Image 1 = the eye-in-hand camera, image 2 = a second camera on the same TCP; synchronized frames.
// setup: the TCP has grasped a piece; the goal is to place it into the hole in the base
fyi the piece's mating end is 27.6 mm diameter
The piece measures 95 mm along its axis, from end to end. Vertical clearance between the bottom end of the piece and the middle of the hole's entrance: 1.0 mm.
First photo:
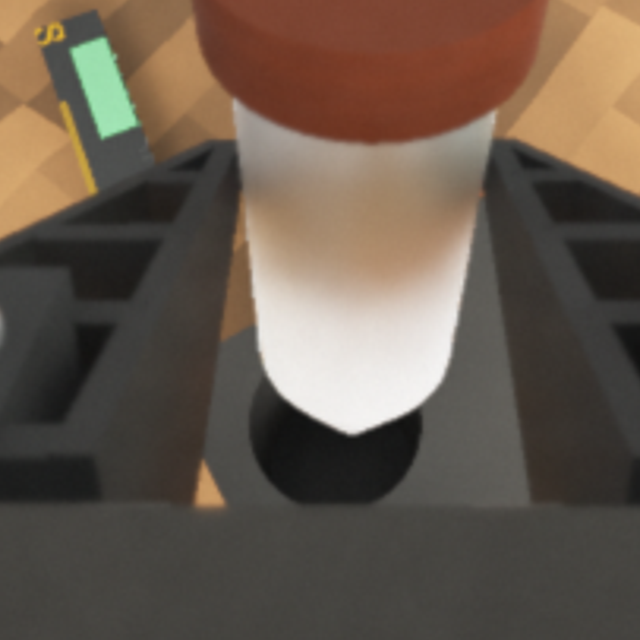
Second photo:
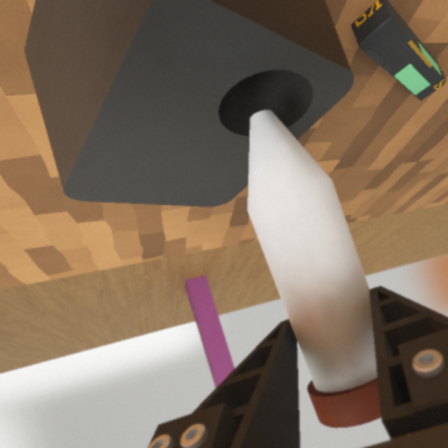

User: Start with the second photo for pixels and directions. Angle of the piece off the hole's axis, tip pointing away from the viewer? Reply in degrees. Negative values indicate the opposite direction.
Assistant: -14

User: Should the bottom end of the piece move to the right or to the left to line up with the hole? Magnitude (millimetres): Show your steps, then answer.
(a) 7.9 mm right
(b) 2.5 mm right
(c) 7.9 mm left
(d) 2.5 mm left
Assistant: Tip at [261, 115], hole at [267, 106]
Gap along the axis ≈ 1.0 mm
Pushed straight in, it lands at [260, 112]
Its miss has a component of 8.3 px to the left
Scale that way ≈ 3.36 px/mm
Offset = 8.3 / 3.36 = 2.5 mm
=> b

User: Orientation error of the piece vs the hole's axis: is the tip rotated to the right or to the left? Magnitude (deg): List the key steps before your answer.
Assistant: Tip at [261, 115]
50 mm back along its center line: [318, 273]
If it were straight, that would be at [314, 271]
The difference has a component of 3.0 px to the right
At about 3.3 px/mm, that's 3.0 / 3.3 = 0.9 mm
Its rear end leans asin(0.9 / 50) = 1° that way, so its tip points to the left
=> 1° left

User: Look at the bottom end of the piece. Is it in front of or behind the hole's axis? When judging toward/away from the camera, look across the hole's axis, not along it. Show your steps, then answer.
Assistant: The second photo: tip at [261, 115], hole at [267, 106]
The first photo: tip at [351, 412], hole at [335, 421]
Let g be the gap along the axis, d the offset away from the second photo's camera, and s the offset to the right in the second photo
s ≈ -2.5 mm
In the second photo it looks 1.7 mm out along the axis: 0.83 g + 0.55 d + 0.01 s = 1.7
In the first photo it looks 1.0 mm out along the axis: 0.21 g + 0.92 d + 0.33 s = 1.0
Solving: g = 0.9 mm, d = 1.8 mm
=> behind
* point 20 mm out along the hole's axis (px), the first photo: [331, 392]
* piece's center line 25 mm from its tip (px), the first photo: [355, 334]
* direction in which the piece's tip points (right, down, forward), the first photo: [-0.01, 0.63, 0.78]
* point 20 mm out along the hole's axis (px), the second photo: [288, 168]
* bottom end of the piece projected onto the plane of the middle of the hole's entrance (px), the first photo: [352, 414]

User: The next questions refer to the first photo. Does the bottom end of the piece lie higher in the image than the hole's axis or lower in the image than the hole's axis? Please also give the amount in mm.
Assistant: 1.2 mm higher

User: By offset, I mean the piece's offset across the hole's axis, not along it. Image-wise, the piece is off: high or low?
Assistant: High
